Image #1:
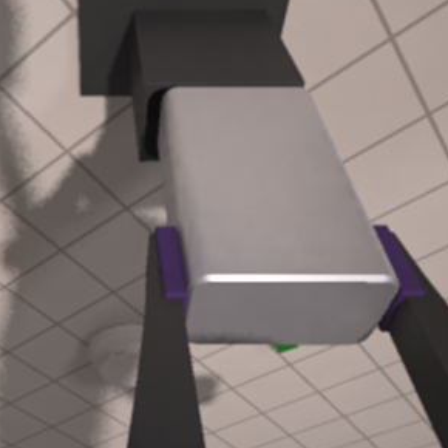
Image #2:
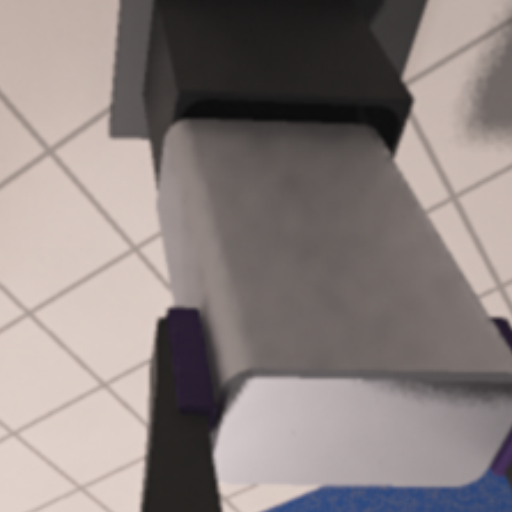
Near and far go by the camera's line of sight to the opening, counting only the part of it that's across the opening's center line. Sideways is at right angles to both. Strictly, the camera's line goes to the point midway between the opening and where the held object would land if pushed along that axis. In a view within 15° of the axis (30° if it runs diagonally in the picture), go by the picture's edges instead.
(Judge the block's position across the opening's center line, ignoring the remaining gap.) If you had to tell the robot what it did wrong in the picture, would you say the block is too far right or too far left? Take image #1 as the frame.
I'd say it's too far right.

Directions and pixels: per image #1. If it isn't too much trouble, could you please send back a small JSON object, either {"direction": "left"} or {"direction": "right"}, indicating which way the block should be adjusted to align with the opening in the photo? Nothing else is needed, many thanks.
{"direction": "left"}

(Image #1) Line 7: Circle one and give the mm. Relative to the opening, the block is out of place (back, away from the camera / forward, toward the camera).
Forward, toward the camera, 1 mm

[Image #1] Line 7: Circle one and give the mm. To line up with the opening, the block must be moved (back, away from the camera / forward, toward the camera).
Back, away from the camera, 1 mm

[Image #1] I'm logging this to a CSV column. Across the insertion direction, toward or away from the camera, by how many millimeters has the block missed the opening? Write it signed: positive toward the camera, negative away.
1
